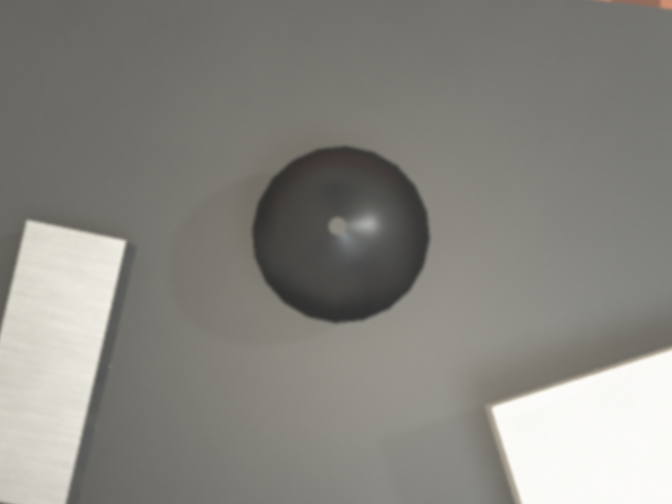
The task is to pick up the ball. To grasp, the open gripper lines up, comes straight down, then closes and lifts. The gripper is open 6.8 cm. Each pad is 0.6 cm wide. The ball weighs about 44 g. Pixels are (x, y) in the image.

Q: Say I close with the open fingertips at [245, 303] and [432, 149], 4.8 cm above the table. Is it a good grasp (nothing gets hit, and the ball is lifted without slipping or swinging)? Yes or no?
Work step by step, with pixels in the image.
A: Way in: clear.
The fingers overlap it by 0.4 cm from their tips.
They meet a corner or a slope.
That's too steep for friction to hold.
Answer: No
